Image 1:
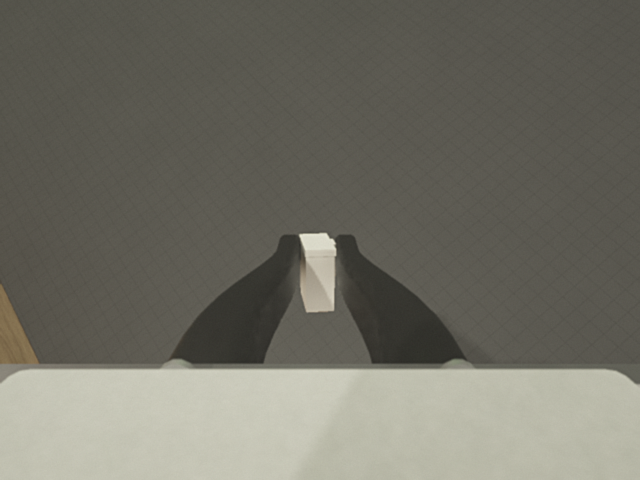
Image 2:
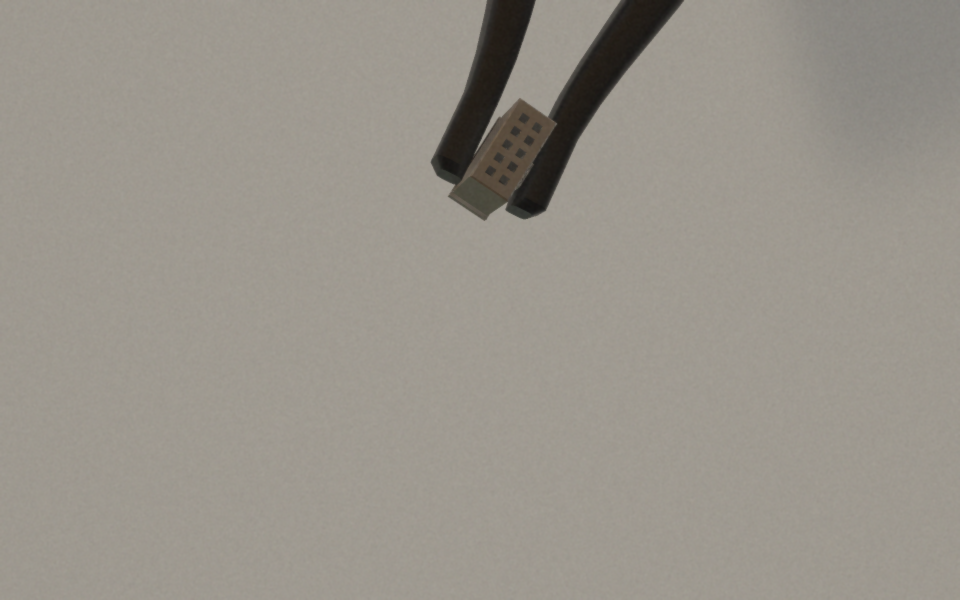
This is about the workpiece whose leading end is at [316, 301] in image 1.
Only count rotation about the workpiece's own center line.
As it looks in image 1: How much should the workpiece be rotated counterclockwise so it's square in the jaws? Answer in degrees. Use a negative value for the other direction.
-7

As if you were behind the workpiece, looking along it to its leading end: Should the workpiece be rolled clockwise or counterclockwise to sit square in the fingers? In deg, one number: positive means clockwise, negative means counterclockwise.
7

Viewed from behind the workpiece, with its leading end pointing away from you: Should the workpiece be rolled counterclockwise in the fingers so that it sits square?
No
